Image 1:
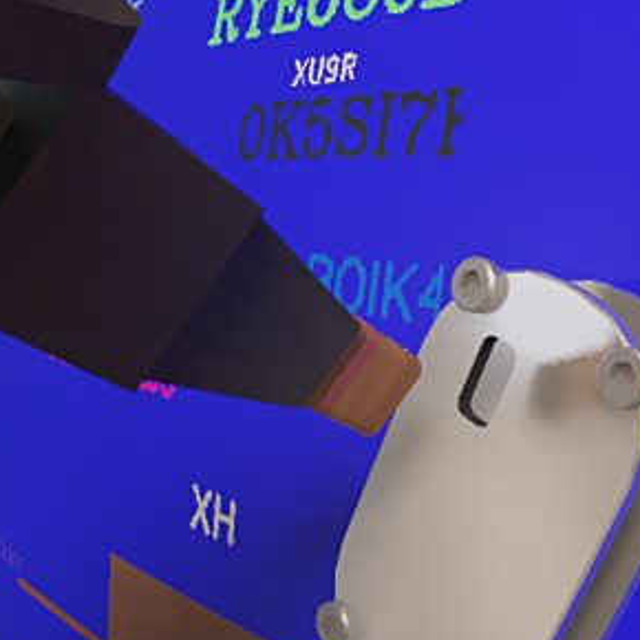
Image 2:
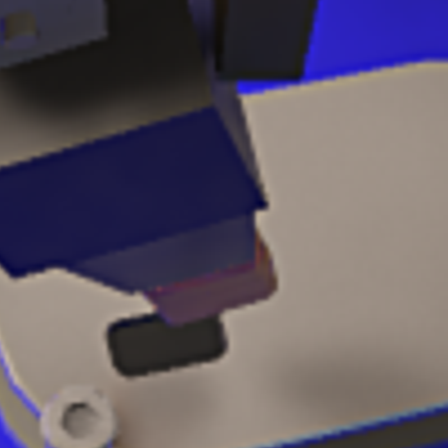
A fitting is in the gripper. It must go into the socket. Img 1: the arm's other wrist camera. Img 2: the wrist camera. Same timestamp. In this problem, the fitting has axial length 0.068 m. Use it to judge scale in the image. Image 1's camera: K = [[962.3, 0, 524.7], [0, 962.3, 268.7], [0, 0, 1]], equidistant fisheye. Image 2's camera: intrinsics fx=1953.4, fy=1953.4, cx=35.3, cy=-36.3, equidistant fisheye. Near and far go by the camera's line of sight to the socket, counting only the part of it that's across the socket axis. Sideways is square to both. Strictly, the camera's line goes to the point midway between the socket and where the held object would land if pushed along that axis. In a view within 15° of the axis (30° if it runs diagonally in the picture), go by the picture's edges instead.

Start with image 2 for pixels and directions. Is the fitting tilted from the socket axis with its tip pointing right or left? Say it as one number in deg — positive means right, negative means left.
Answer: 16

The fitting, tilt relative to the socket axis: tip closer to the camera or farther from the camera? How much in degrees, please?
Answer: farther, 11 degrees

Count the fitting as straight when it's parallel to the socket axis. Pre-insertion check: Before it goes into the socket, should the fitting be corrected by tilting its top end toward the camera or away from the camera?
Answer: Its top end should be tilted 11° away from the camera.

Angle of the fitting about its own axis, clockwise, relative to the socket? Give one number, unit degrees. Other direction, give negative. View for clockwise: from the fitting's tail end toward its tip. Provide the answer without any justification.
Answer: 2
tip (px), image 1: (386, 392)
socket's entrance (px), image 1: (486, 381)
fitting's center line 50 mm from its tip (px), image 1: (28, 179)
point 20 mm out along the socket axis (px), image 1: (367, 378)
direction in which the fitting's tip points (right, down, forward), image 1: [0.42, 0.40, 0.81]
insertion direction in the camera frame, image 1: [0.59, 0.11, 0.80]
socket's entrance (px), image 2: (167, 340)
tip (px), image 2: (216, 285)
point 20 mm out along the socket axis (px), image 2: (196, 259)
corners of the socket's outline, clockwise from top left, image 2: (101, 322), (216, 299), (232, 357), (116, 381)
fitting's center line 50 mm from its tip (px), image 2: (61, 58)
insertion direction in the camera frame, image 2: [-0.06, 0.51, 0.86]
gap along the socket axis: 15.3 mm
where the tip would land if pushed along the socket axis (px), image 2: (192, 345)
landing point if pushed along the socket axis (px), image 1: (474, 393)
